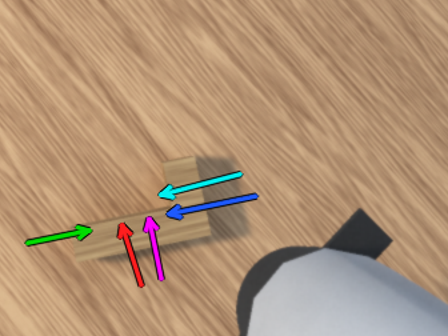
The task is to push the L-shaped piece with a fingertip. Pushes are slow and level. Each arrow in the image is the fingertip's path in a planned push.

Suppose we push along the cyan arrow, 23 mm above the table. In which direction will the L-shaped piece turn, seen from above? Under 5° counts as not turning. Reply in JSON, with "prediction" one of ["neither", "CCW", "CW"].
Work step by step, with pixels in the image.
The push goes from [240, 174] to [161, 194].
In the image, it goes mostly left.
The center of mass is at [150, 218].
The push's line passes above the center of mass.
Pushing left, above the center of mass, turns it counterclockwise.
Answer: {"prediction": "CCW"}
